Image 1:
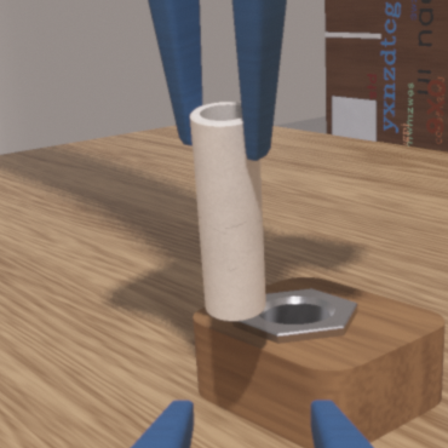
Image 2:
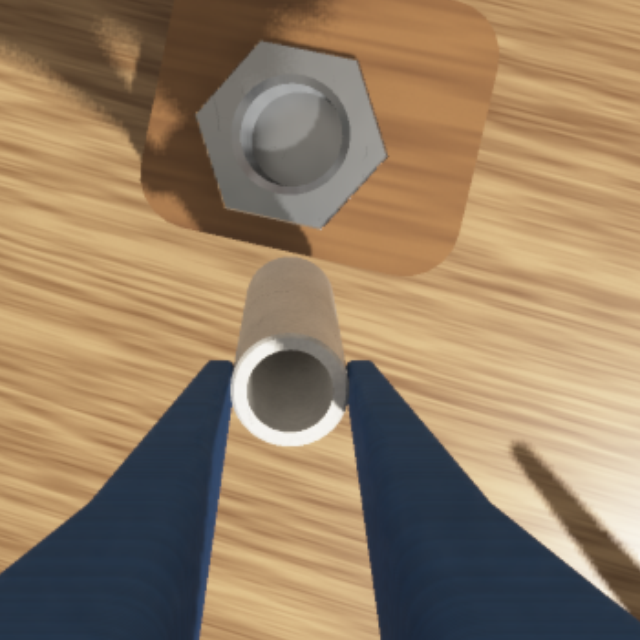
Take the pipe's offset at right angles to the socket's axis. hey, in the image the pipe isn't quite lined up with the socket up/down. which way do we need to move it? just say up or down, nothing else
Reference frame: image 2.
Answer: up
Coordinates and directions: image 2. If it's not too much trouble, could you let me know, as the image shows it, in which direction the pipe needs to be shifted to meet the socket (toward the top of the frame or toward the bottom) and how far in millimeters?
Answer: Toward the top of the frame, 33.5 mm
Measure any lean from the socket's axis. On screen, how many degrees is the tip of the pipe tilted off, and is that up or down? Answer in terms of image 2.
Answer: 8°, up
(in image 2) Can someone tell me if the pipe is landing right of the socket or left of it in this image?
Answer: It's landing right of it.
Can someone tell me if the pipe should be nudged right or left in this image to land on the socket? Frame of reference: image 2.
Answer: It should be nudged left.
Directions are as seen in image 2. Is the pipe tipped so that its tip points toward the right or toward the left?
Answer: Its tip points toward the left.
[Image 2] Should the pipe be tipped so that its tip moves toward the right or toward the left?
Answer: Its tip should move toward the right.
